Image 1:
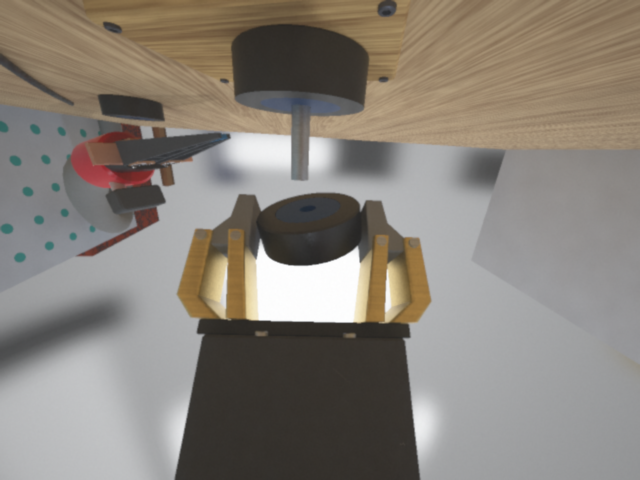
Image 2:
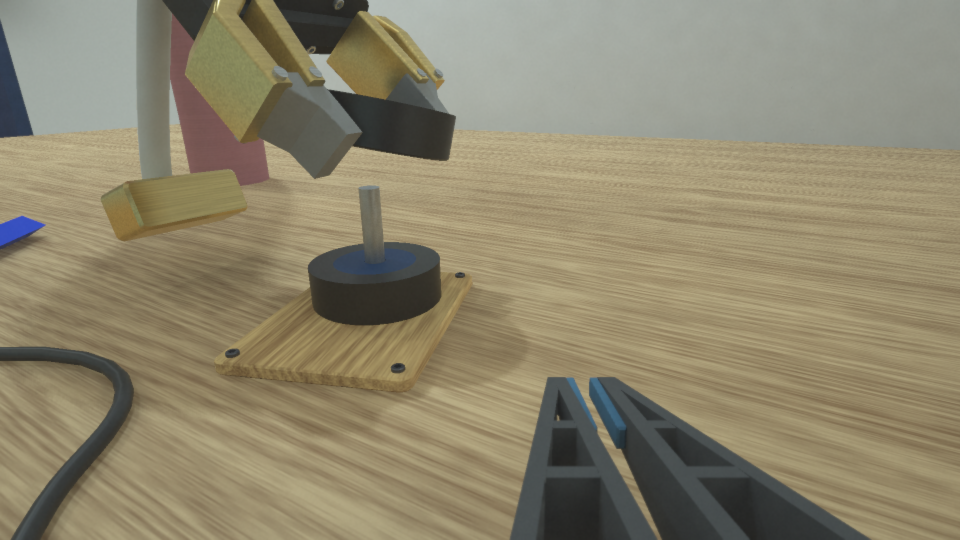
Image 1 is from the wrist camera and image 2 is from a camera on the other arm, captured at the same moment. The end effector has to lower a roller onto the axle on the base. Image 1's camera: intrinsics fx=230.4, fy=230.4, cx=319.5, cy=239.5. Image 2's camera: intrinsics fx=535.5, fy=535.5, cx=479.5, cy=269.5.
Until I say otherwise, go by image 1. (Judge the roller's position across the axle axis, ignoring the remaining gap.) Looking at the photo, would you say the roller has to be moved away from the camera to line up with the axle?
No
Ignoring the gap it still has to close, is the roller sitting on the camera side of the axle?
No
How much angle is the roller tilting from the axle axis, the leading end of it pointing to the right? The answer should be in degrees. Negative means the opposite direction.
-11
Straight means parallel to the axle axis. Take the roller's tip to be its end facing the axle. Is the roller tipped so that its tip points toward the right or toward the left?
Its tip points toward the left.
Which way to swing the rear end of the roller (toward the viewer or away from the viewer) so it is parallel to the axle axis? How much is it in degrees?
7 degrees toward
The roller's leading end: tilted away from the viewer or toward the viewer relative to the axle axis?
Toward
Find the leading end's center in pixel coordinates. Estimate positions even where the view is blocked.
[307, 208]
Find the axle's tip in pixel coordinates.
[299, 179]
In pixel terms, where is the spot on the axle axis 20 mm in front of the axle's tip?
[298, 219]
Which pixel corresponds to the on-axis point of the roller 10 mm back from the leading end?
[310, 225]
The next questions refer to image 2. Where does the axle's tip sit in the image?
[368, 187]
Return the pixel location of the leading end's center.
[380, 148]
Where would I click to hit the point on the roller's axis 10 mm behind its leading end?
[384, 122]
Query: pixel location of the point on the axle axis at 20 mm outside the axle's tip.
[364, 135]
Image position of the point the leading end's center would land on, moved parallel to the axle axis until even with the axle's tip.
[383, 186]
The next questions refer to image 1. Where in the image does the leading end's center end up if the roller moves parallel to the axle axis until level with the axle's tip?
[308, 179]
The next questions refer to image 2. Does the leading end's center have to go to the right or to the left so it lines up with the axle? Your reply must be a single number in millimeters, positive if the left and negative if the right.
6
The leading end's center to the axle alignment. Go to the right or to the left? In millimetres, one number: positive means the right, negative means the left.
-6
